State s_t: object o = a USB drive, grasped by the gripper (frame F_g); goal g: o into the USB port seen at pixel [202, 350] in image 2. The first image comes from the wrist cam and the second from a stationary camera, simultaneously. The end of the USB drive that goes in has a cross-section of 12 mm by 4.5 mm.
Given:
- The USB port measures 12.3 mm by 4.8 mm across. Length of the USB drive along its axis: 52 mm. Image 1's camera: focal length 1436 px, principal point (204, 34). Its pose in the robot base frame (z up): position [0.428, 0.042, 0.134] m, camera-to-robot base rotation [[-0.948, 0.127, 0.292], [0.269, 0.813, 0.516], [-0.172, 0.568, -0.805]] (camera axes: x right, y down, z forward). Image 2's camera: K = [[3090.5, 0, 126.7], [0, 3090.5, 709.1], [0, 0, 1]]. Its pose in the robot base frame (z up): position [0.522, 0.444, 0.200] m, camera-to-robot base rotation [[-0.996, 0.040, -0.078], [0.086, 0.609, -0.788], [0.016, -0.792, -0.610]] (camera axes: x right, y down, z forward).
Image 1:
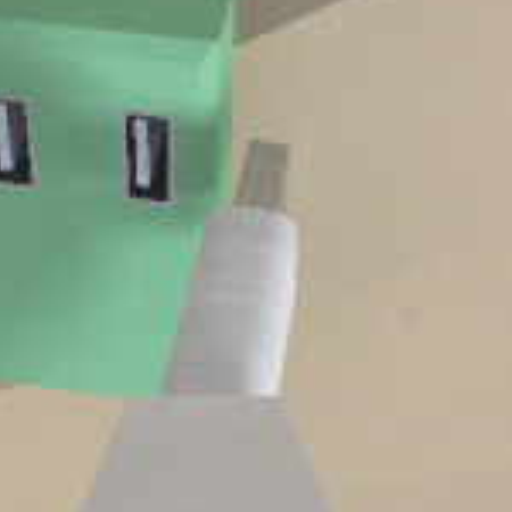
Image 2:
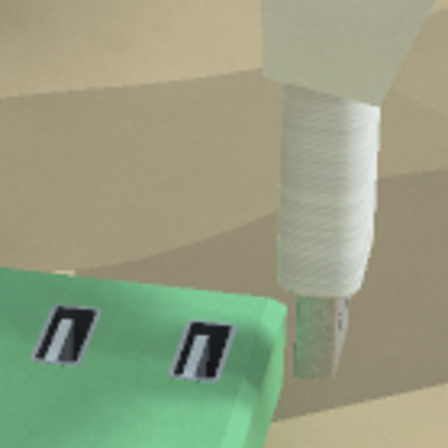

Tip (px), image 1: (268, 181)
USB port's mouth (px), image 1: (148, 158)
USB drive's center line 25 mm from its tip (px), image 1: (229, 356)
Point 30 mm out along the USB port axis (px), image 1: (84, 358)
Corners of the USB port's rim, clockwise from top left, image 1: (125, 113), (168, 118), (169, 202), (128, 197)
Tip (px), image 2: (321, 352)
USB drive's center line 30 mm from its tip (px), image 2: (331, 120)
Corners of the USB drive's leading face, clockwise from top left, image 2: (309, 322), (347, 326), (333, 382), (294, 378)
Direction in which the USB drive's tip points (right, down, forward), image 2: [0.00, 0.77, 0.64]
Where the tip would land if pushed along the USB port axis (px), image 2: (320, 363)
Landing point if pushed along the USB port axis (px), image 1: (270, 172)
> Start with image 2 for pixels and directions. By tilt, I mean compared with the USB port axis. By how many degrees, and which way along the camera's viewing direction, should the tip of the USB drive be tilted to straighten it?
2° toward the camera
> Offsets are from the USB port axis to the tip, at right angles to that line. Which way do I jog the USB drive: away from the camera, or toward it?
away
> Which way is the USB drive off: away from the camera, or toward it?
toward
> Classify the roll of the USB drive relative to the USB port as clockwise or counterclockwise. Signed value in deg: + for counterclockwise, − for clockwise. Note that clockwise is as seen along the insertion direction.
0
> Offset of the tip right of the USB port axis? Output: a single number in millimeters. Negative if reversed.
13.7
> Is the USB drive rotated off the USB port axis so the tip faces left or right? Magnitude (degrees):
Right, 1°
